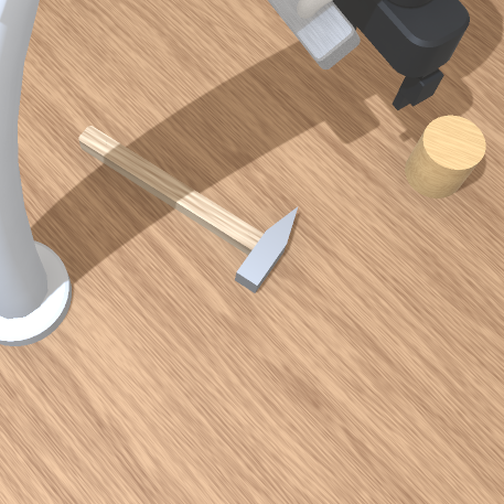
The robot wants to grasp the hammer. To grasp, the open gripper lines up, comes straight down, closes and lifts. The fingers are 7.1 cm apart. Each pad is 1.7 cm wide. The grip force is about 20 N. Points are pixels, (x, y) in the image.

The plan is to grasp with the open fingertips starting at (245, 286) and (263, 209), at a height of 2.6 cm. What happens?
The fingers miss it, and close on air.
